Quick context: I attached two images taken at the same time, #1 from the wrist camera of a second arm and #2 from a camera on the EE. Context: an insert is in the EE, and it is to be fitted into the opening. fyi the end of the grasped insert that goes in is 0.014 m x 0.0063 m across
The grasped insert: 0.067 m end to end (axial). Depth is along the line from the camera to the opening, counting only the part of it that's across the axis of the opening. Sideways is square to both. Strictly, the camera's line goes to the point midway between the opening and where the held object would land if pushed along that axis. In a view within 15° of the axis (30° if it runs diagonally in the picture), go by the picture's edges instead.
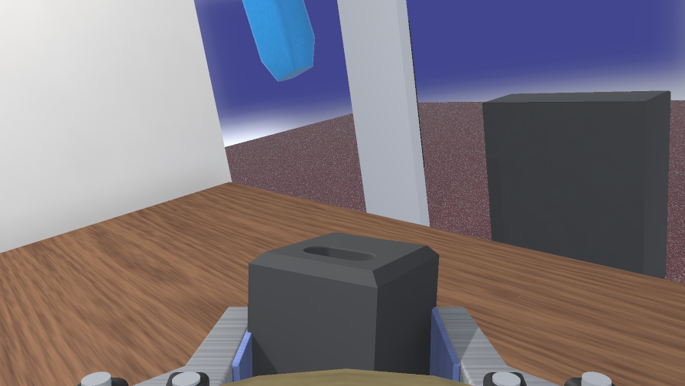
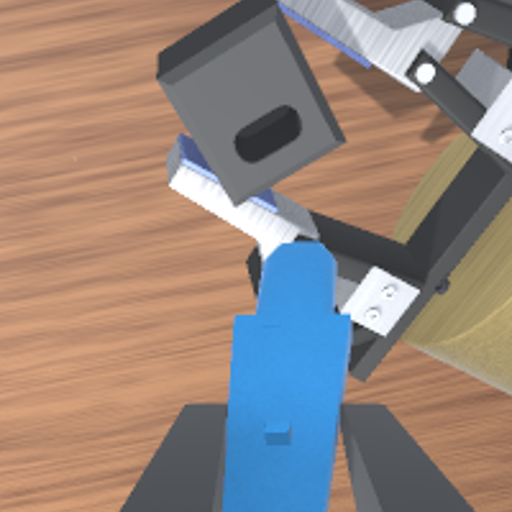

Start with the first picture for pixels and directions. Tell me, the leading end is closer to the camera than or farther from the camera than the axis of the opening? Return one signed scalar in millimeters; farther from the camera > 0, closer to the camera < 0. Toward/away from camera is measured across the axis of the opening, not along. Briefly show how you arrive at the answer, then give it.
The first picture: leading end at (294, 73), opening at (339, 252)
The second picture: leading end at (301, 250), opening at (268, 134)
Let g be the gap along the axis, d the offset away from the first picture's camera, and s the offset to the right in the first picture
s ≈ -10.2 mm
In the first picture it looks 33.7 mm out along the axis: 0.97 g + 0.22 d + 0.01 s = 33.7
In the second picture it looks 22.4 mm out along the axis: 0.27 g - 0.75 d - 0.6 s = 22.4
Solving: g = 36.8 mm, d = -8.5 mm
Answer: -8.5
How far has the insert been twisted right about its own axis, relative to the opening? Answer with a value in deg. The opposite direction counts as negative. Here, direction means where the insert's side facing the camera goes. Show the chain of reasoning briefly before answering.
Across its leading end, its midline runs from (285, 75) to (303, 72)
Matched to the opening, that would run from (288, 74) to (300, 73)
So it's rolled about 23° left
Answer: -23
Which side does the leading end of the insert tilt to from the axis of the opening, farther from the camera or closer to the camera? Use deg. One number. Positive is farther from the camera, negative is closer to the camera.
-3
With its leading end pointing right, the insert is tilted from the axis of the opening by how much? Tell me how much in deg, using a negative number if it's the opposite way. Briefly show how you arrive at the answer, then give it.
Leading end at (294, 73)
10 mm back along its center line: (278, 22)
If it were straight, that would be at (296, 20)
The difference has a component of 17.3 px left
At about 5.29 px/mm, that's 17.3 / 5.29 = 3.3 mm
Its rear end leans asin(3.3 / 10) = 19° that way, so its leading end points right
Answer: 19
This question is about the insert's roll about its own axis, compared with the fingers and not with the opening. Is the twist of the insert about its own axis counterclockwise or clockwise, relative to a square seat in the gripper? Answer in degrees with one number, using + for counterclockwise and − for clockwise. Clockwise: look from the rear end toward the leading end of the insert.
6
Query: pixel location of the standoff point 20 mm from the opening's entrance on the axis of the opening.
(342, 160)
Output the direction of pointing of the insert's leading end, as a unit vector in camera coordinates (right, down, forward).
[0.29, 0.95, 0.08]
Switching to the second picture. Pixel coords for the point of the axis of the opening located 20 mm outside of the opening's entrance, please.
(279, 160)
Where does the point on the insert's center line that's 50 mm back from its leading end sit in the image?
(279, 456)
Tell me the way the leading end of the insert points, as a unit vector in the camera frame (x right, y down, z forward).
[0.10, -0.73, 0.67]
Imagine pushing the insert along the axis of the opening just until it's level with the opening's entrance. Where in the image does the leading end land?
(278, 190)
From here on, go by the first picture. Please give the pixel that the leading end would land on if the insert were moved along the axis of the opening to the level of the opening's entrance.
(289, 261)
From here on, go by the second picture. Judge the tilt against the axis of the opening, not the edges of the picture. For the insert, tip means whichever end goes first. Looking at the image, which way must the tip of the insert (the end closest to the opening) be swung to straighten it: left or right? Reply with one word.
left
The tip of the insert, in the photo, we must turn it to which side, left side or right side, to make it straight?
left
